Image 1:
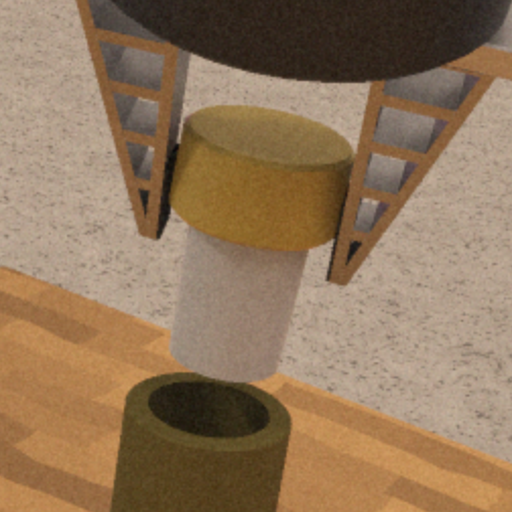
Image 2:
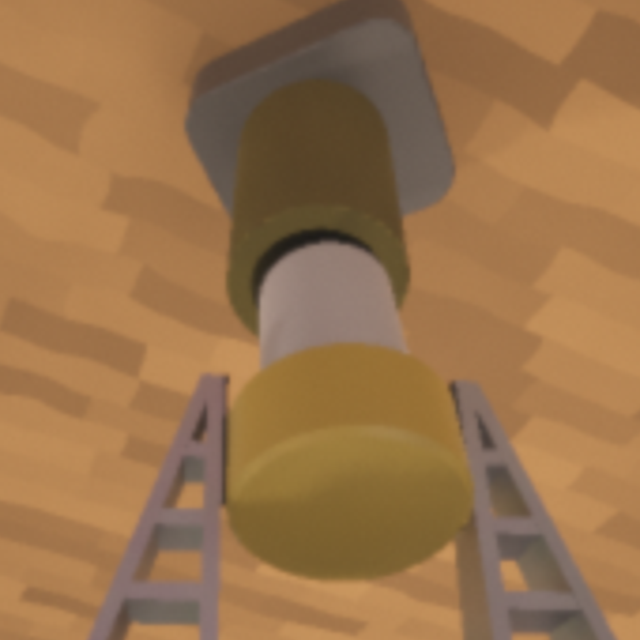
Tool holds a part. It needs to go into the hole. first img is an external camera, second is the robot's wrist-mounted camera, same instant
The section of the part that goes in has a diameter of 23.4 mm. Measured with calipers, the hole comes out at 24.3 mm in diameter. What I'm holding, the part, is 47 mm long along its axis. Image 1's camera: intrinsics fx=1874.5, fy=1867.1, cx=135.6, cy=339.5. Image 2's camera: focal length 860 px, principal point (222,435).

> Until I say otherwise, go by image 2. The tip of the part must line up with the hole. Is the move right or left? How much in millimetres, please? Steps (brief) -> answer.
Tip at (325,298), hole at (317,286)
Gap along the axis ≈ 9.8 mm
Pushed straight in, it lands at (323,264)
Its miss has a component of 7.4 px right
Scale that way ≈ 5.6 px/mm
Offset = 7.4 / 5.6 = 1.3 mm
Final answer: 1.3 mm left

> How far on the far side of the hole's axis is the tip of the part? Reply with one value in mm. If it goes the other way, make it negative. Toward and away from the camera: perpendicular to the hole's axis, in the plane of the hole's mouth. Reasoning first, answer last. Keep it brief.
Image 2: tip at (325,298), hole at (317,286)
Image 1: tip at (223,356), hole at (208,408)
Let g be the gap along the axis, d the offset away from image 2's camera, and s the offset to the right in image 2
s ≈ 1.3 mm
In image 2 it looks 2.1 mm out along the axis: 0.59 g + 0.81 d - 0.01 s = 2.1
In image 1 it looks 10.8 mm out along the axis: 0.9 g - 0.44 d + 0.01 s = 10.8
Solving: g = 9.8 mm, d = -4.5 mm
Final answer: -4.5

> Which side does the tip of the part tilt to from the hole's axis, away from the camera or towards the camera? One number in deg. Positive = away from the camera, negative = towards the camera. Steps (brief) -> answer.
Tip at (325,298)
30 mm back along its center line: (339,424)
If it were straight, that would be at (330,423)
The difference has a component of 1.3 px away from the camera
At about 4.81 px/mm, that's 1.3 / 4.81 = 0.3 mm
Its tail end leans asin(0.3 / 30) = 1° that way, so its tip points towards the camera
Final answer: -1
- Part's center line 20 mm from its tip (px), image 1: (243,264)
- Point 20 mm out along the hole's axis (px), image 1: (223,317)
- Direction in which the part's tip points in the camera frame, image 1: [-0.17, 0.89, 0.43]
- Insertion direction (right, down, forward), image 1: [-0.12, 0.90, 0.42]
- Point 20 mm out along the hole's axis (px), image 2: (319,358)
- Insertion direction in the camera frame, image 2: [0.06, -0.72, 0.69]
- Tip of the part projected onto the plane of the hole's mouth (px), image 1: (216,399)

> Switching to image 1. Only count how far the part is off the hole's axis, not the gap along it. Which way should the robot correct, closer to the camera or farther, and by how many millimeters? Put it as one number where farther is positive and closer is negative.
-4.6 mm

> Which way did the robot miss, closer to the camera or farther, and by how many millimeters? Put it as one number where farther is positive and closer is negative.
+4.6 mm
